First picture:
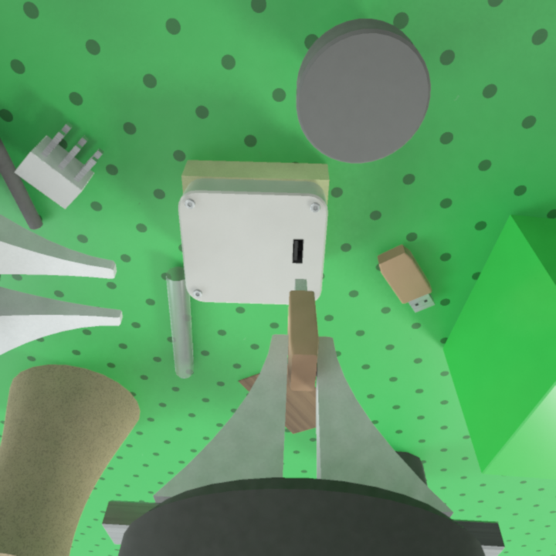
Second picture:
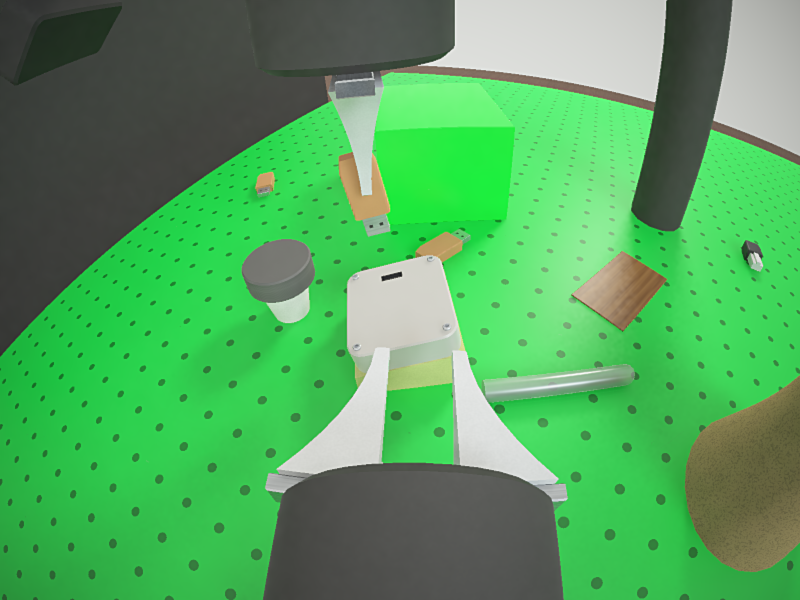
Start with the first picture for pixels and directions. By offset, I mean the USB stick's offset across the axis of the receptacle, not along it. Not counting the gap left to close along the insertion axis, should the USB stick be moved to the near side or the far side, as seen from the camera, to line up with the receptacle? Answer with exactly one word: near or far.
near

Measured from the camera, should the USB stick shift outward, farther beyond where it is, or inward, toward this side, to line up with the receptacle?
Inward

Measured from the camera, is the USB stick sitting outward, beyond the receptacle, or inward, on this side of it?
Outward
